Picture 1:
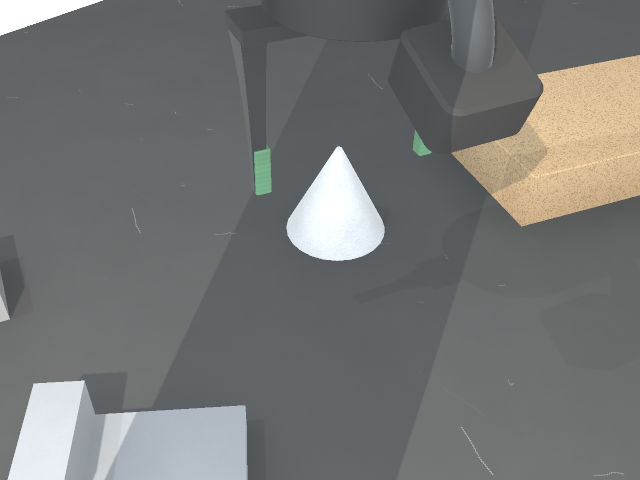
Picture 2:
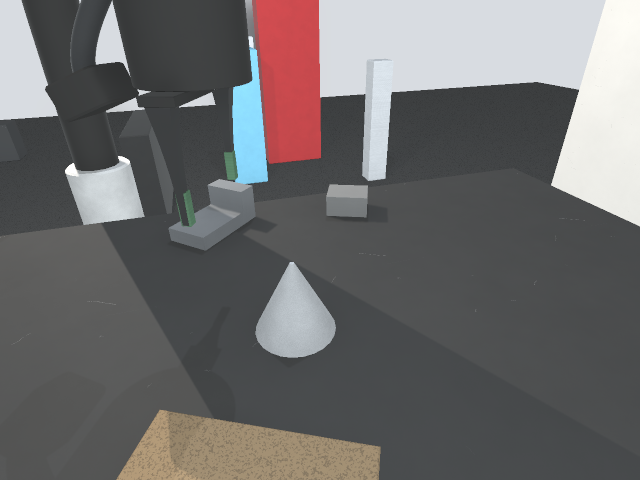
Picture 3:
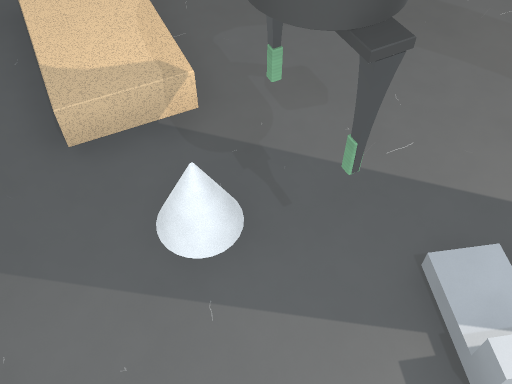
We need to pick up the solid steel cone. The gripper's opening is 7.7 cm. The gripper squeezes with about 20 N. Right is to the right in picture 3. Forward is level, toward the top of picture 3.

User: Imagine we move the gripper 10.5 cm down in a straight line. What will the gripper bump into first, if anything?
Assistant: The table
